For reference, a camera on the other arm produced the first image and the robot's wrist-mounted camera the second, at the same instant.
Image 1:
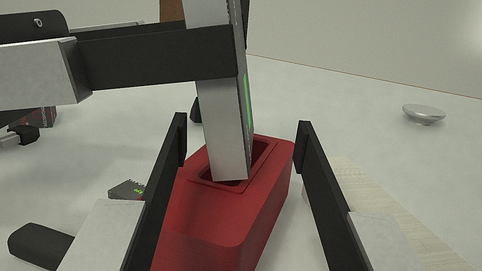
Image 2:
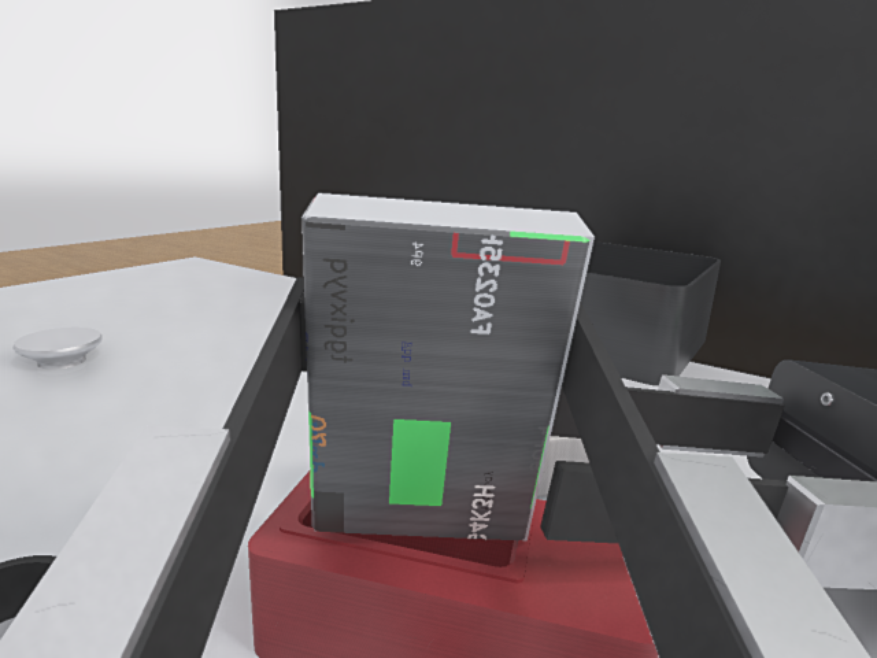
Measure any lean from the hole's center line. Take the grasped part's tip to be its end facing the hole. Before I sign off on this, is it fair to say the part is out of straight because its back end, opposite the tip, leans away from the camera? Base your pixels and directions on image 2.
No

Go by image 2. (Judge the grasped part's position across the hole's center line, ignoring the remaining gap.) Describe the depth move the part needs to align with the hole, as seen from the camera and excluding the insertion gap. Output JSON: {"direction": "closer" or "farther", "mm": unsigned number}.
{"direction": "farther", "mm": 1.9}

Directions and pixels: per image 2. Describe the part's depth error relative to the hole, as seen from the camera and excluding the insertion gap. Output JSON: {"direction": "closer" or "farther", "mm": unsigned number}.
{"direction": "closer", "mm": 1.9}

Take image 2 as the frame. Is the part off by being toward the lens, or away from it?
Toward the lens, 1.9 mm.

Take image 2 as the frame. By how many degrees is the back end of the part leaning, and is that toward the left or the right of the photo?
2°, toward the right.

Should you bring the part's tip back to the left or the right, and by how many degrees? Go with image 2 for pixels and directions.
The right, 2°

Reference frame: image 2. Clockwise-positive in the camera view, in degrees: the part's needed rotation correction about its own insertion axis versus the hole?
16°

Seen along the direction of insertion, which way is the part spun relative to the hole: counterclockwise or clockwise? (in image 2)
It's spun counterclockwise.

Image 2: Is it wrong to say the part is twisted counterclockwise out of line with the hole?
No

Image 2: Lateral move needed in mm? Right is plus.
-3.4 mm

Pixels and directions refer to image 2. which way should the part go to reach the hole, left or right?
left

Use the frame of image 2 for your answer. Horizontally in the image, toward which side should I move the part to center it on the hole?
The left.
